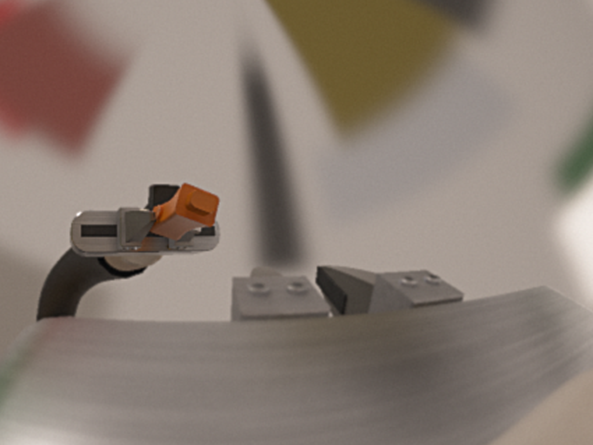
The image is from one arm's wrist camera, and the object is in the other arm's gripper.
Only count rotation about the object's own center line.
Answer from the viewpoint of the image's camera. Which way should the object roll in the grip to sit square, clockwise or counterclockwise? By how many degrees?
counterclockwise, 19°
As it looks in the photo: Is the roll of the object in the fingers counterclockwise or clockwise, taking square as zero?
clockwise
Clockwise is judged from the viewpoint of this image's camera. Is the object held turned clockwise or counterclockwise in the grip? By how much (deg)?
clockwise, 19°
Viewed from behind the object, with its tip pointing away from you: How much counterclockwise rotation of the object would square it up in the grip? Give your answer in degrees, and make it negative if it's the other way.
-19
